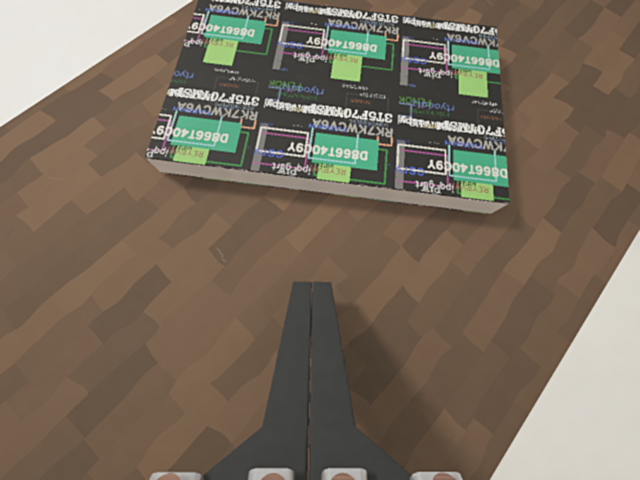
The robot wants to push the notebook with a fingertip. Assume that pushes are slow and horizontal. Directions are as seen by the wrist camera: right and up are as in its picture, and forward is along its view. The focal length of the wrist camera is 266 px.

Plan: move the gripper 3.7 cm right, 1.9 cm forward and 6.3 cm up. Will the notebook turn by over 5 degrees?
Yes

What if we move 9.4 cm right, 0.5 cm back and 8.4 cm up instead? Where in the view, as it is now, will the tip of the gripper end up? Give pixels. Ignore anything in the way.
(590, 52)

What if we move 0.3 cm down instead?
(311, 306)
